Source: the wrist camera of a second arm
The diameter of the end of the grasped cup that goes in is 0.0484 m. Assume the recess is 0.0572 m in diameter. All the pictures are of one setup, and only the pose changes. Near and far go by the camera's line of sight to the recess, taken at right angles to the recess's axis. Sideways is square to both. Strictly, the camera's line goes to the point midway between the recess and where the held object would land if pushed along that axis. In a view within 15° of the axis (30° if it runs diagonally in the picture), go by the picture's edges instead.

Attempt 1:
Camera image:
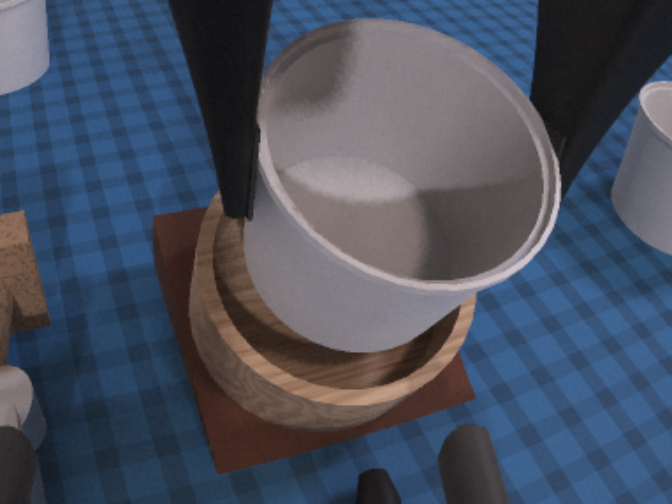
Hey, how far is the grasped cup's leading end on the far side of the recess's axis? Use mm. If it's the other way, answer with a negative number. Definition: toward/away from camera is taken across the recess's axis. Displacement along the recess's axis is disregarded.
3.7
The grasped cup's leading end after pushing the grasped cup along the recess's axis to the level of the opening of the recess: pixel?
[351, 249]
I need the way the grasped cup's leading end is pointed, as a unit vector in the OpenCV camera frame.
[-0.10, 0.50, 0.86]

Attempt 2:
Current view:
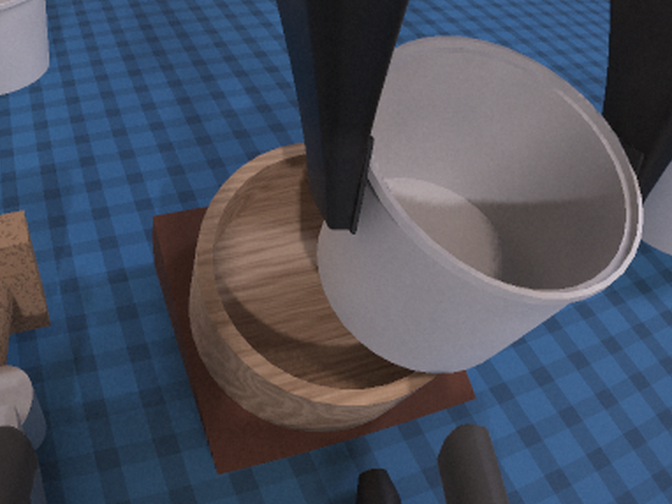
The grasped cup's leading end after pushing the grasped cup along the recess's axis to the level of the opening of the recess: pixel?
[416, 276]
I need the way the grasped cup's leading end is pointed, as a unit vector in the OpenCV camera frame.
[-0.13, 0.56, 0.82]

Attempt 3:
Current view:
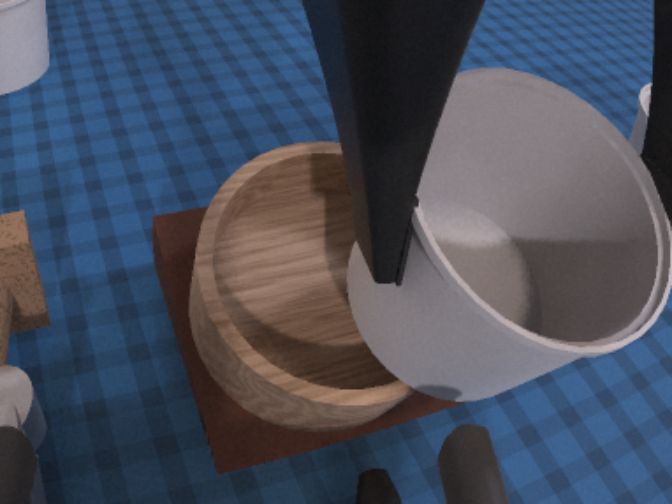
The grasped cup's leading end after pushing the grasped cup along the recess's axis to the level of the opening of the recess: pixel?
[445, 299]
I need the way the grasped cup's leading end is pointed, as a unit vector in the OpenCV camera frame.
[-0.15, 0.51, 0.85]

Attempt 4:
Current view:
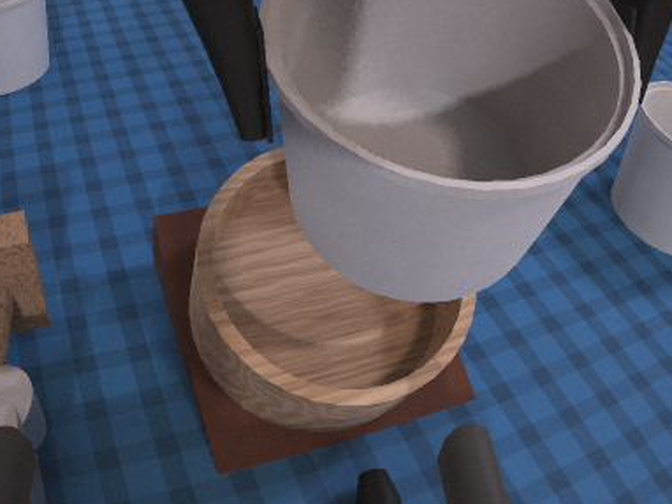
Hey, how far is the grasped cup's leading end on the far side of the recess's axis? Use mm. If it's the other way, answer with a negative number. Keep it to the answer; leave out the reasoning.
7.1
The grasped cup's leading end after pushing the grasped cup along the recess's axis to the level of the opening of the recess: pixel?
[374, 248]
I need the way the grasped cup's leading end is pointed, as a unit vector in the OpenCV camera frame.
[0.09, 0.53, 0.85]

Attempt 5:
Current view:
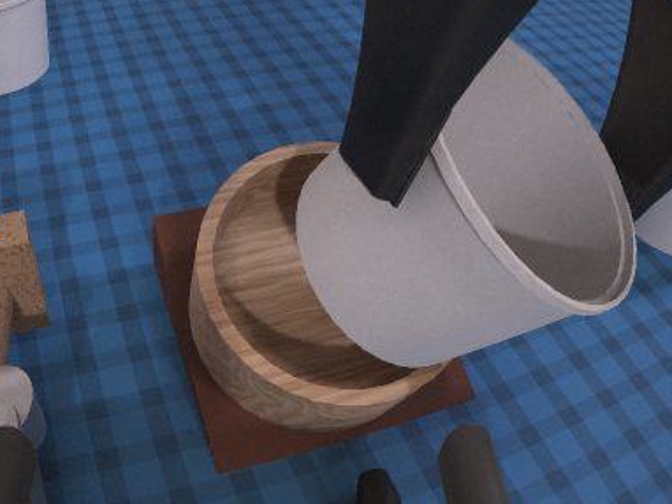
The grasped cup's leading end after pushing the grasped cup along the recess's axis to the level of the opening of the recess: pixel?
[380, 273]
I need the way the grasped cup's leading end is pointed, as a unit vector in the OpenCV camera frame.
[-0.46, 0.46, 0.76]
